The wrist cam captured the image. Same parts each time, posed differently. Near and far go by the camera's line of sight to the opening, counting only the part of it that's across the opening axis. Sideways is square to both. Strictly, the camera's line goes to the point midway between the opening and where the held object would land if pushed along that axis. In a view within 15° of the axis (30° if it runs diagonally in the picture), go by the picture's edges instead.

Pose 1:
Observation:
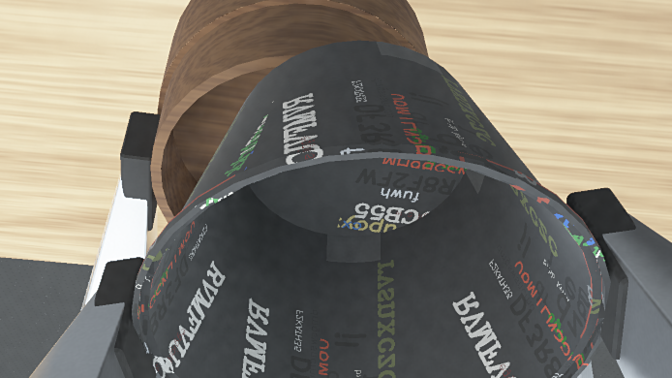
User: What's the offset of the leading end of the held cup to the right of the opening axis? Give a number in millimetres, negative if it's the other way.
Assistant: 13.4

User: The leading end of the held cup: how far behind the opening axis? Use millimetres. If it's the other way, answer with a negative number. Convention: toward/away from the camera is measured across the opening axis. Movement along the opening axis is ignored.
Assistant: -11.7
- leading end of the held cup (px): (354, 149)
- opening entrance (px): (297, 185)
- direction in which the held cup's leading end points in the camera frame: [0.03, -0.71, 0.71]

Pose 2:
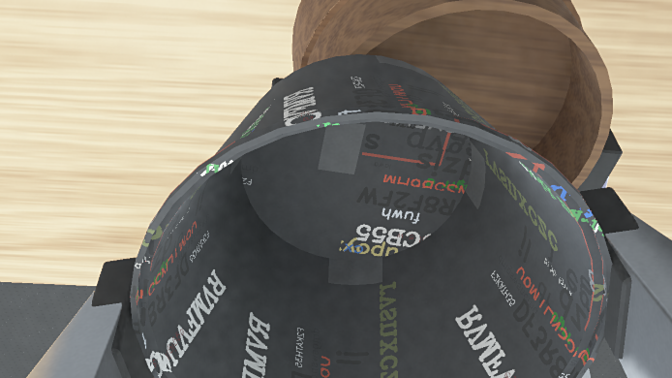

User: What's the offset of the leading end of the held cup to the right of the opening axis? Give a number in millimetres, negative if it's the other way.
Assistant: -23.6
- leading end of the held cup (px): (355, 167)
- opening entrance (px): (457, 143)
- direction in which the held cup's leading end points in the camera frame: [0.04, -0.60, 0.80]

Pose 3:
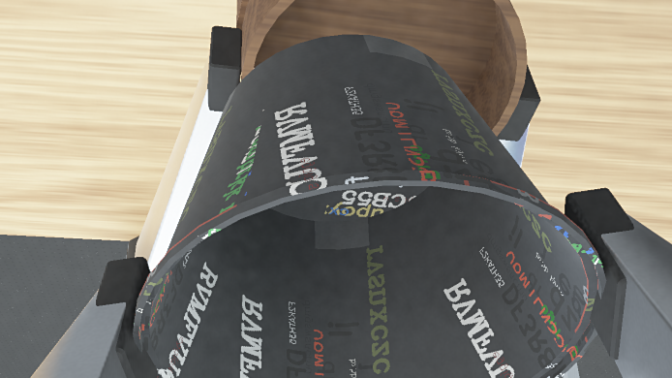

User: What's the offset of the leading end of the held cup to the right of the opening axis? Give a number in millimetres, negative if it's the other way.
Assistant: -11.6

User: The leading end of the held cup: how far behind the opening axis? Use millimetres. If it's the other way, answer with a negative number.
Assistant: -5.3
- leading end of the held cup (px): (340, 139)
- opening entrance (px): (382, 89)
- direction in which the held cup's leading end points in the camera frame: [-0.04, -0.77, 0.64]

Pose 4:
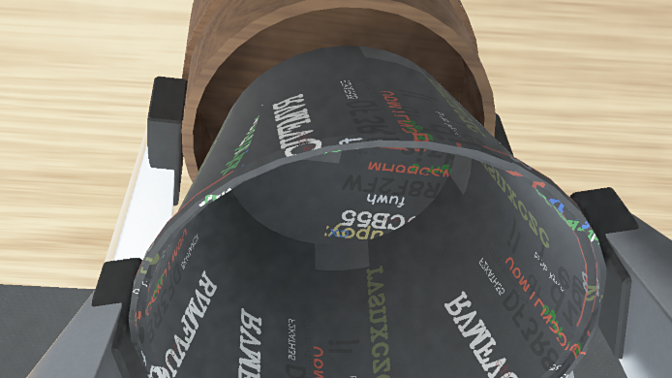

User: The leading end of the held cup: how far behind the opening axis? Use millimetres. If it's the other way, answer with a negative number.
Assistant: 2.7
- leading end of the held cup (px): (339, 155)
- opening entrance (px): (338, 145)
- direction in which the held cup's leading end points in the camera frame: [-0.03, -0.67, 0.74]

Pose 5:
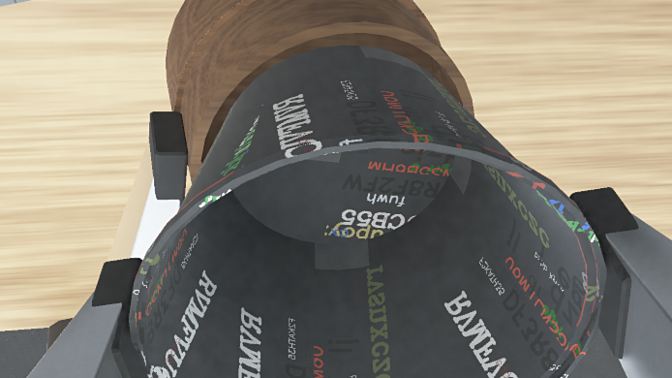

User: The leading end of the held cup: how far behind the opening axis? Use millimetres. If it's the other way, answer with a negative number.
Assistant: -6.7
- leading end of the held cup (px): (339, 155)
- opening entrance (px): (335, 160)
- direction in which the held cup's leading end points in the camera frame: [-0.03, -0.68, 0.74]

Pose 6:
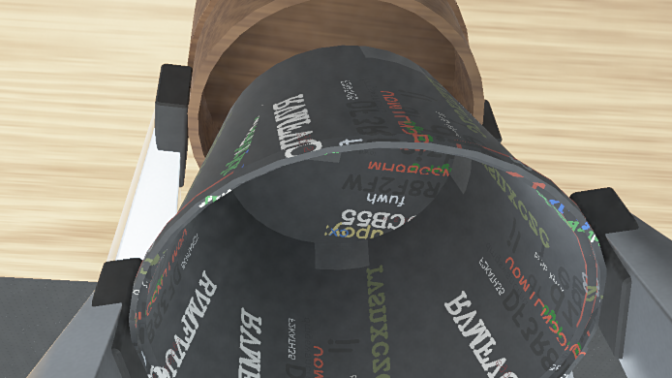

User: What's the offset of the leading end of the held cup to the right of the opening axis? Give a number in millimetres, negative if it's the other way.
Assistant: 0.0

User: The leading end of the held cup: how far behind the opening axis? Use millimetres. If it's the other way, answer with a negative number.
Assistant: 0.0
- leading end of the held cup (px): (339, 155)
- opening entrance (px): (335, 128)
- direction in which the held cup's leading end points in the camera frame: [-0.03, -0.68, 0.74]

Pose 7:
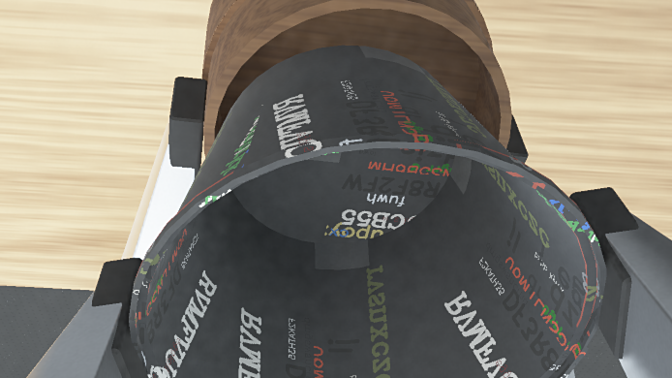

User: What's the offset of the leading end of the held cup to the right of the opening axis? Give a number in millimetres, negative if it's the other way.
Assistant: -4.2

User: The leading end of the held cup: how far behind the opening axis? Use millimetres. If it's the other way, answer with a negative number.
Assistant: 0.2
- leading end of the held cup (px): (339, 155)
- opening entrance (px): (356, 144)
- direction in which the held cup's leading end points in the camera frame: [-0.03, -0.68, 0.74]

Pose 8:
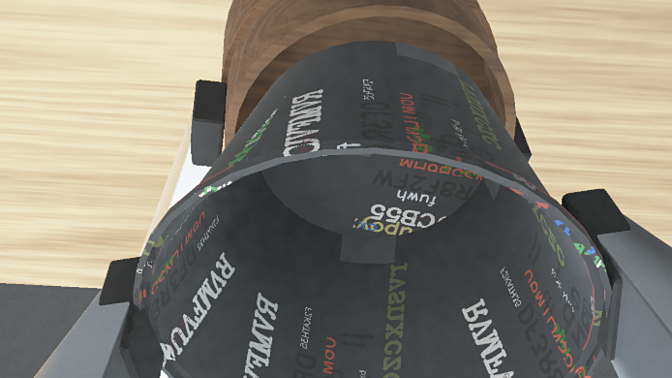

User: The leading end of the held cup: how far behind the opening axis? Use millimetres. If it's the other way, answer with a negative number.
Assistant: -6.1
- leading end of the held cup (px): (371, 149)
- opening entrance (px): (369, 144)
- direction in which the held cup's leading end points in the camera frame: [0.11, -0.70, 0.71]
